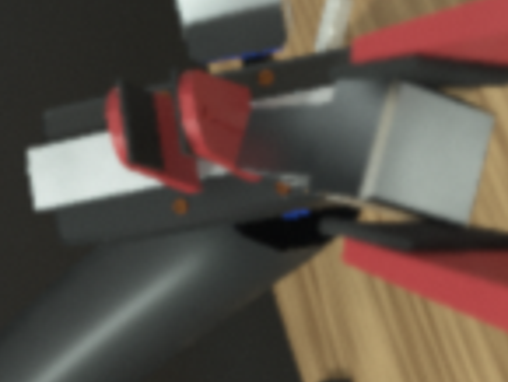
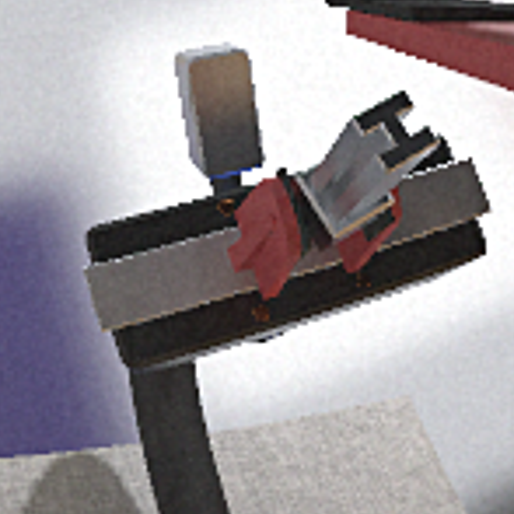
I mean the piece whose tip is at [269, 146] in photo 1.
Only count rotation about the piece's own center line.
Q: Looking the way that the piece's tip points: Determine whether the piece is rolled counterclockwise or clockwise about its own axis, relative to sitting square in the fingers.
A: clockwise
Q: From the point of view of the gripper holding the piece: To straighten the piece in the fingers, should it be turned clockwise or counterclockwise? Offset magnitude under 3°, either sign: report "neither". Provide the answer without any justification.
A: counterclockwise
